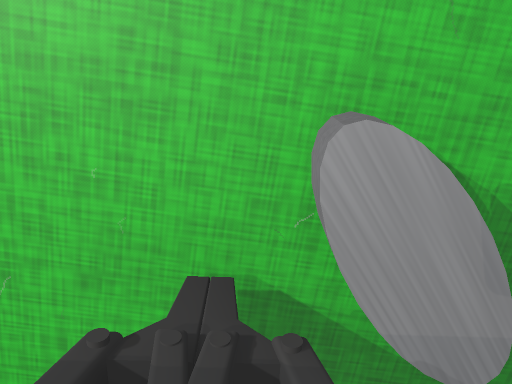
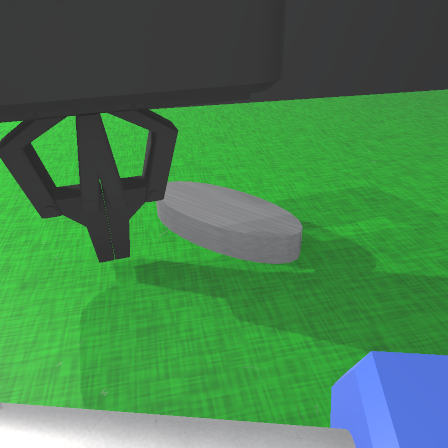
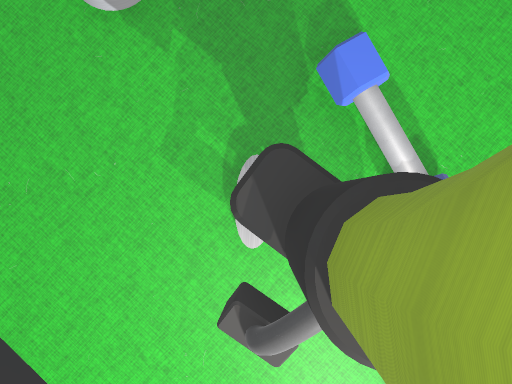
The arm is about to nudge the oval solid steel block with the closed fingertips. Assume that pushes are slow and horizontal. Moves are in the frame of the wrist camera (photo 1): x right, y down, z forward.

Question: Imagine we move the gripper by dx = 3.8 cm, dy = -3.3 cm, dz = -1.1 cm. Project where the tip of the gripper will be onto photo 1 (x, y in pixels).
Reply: (352, 180)

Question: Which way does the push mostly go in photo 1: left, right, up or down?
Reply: right

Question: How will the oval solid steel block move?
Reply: It slides, and turns clockwise by about 25° (seen from above).
